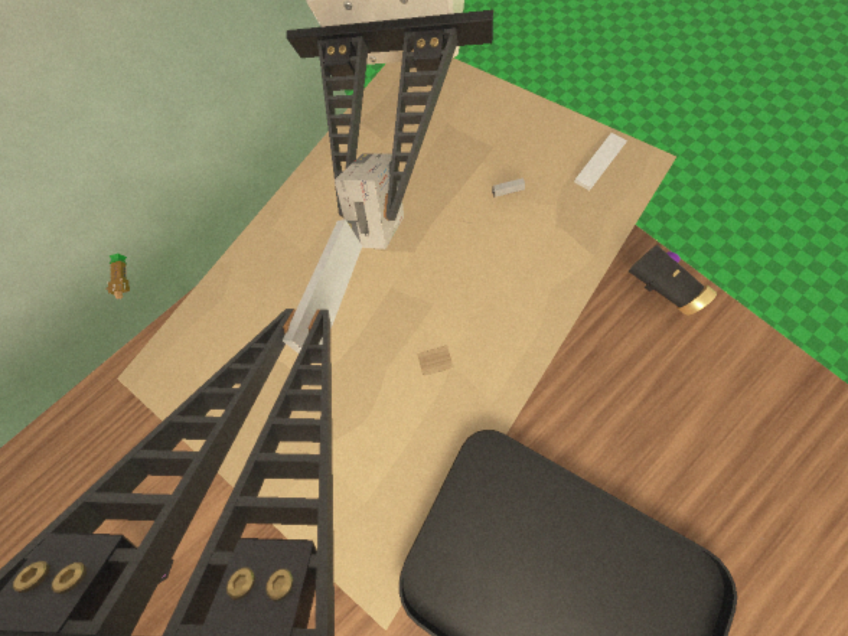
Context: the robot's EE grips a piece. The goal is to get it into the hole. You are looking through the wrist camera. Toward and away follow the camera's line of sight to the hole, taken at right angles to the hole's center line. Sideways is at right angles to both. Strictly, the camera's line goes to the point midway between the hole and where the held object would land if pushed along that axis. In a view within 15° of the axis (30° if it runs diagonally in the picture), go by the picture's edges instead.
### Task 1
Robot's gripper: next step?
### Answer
Swing the piece's back end 10° left and 8° closer to the camera, pivoting on its tip. Turn it 12° clockwise, as seen from its back end. Then push it straight in.
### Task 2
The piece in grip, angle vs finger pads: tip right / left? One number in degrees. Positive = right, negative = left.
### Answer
+9
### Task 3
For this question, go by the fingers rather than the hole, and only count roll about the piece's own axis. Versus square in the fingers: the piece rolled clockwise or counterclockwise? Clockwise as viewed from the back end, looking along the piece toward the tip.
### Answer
Counterclockwise
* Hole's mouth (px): x=361, y=219
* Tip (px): x=350, y=233
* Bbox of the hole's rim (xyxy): [353, 202, 369, 234]
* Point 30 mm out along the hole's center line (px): x=342, y=244
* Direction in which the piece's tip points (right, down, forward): [0.18, -0.83, 0.53]
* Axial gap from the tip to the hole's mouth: 17.8 mm
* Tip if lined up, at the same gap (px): x=350, y=233
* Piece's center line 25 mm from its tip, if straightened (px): x=332, y=257
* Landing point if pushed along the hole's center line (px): x=361, y=219
